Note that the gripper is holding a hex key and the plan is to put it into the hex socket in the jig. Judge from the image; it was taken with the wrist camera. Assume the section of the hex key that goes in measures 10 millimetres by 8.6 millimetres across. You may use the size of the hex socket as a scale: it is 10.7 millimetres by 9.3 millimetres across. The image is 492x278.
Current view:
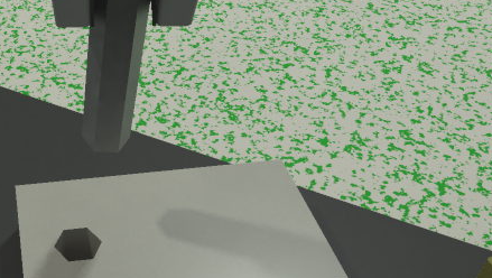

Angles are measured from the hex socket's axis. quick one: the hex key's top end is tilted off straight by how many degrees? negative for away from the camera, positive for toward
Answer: +8°

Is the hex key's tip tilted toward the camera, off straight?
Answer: No.

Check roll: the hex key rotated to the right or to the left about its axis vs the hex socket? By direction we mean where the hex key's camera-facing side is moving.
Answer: Left

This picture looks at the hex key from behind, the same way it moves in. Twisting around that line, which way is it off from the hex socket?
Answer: Clockwise.

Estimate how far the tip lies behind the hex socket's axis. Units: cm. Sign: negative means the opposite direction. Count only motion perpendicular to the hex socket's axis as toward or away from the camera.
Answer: 0.94

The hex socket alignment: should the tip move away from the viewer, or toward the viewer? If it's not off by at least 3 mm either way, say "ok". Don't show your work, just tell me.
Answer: Toward

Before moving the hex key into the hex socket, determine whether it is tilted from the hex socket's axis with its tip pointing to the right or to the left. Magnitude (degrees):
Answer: 3 deg left

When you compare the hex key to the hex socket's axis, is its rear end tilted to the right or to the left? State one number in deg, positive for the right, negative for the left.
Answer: 3

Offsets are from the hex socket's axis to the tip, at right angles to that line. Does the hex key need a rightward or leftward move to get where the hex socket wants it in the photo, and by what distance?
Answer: Leftward, 5.9 mm
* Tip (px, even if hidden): (105, 138)
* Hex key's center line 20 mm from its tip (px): (113, 66)
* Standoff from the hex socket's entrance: 2.26 cm
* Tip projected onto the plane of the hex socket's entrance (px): (104, 213)
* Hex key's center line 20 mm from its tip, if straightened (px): (107, 57)
